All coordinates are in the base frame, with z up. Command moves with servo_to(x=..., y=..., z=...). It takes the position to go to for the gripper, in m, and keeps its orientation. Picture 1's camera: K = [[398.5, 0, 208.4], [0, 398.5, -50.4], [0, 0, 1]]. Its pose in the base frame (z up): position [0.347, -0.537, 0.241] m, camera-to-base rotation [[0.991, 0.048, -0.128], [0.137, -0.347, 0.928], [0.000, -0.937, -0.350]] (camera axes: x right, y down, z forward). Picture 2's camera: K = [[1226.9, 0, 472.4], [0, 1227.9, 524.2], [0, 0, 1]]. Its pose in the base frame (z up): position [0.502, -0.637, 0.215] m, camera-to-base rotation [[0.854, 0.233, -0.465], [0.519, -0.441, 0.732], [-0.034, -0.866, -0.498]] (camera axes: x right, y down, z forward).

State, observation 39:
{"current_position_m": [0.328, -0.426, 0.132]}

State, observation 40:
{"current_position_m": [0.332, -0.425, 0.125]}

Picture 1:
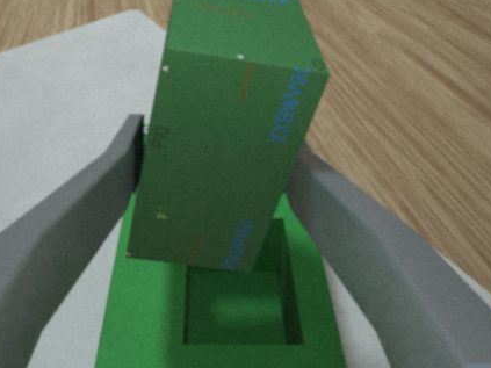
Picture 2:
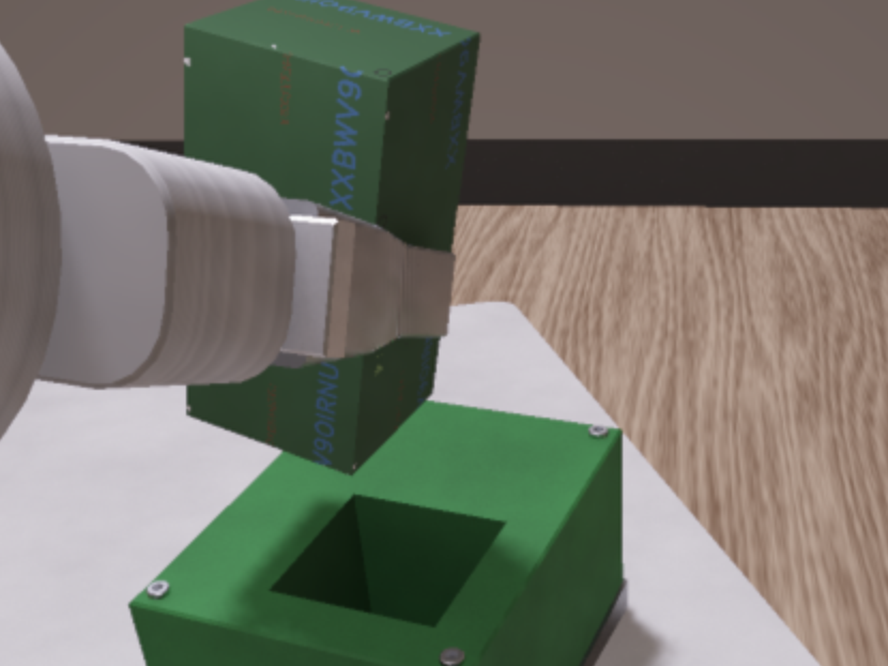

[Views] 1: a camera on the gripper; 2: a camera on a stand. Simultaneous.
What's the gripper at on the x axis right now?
0.332
